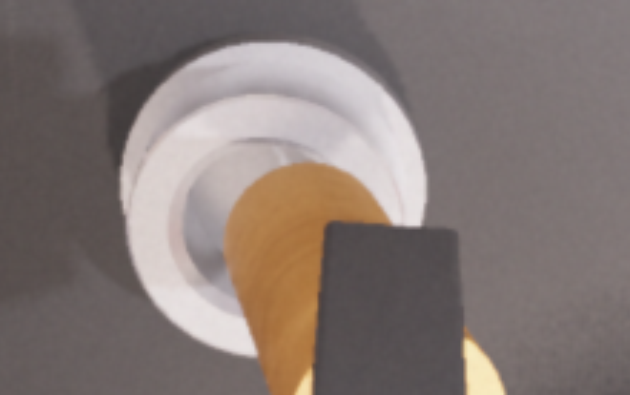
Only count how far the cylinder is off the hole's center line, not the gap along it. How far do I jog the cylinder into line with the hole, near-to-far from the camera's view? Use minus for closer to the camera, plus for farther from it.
+2.7 mm
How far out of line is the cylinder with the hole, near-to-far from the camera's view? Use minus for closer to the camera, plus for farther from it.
-2.7 mm
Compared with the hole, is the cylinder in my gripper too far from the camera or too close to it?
It's too close to the camera.
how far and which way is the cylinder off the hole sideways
3.9 mm right
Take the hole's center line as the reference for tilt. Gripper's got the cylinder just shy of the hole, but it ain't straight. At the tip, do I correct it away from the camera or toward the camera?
Toward
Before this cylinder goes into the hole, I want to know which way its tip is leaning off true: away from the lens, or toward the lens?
Away from the lens
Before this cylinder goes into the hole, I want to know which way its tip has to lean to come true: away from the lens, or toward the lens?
Toward the lens
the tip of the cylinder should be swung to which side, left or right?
right
